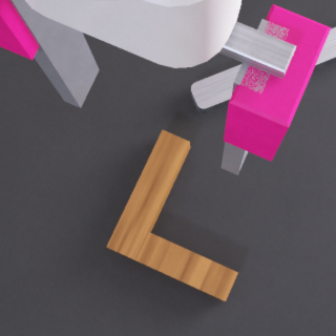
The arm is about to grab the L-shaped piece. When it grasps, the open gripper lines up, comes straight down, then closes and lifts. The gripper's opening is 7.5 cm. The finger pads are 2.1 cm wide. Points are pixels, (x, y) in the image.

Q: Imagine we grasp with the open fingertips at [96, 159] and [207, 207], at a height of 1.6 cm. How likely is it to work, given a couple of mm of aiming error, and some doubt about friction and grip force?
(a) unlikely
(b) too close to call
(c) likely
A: b
